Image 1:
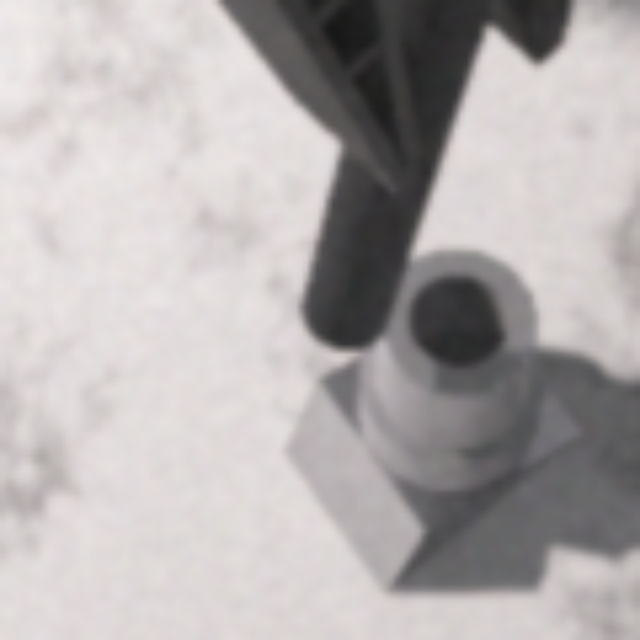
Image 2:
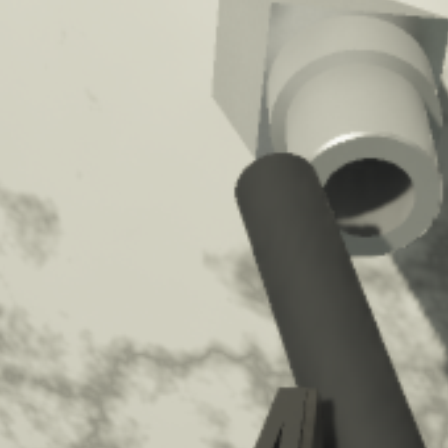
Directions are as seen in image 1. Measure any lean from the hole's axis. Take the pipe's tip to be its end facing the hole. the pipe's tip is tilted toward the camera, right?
yes
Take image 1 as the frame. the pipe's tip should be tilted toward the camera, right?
no
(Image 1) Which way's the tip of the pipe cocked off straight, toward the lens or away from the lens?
Toward
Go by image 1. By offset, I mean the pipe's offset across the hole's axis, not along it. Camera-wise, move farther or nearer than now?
Farther
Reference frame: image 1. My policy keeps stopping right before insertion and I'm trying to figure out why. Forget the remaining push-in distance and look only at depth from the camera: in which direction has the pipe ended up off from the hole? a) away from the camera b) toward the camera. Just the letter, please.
b
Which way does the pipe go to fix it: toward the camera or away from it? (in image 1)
Away from the camera, 3 mm.
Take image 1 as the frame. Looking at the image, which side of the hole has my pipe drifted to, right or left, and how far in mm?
Left, 13 mm
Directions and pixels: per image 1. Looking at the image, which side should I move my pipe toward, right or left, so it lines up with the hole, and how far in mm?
Right, 13 mm
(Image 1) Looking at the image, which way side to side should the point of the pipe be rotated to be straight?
Right
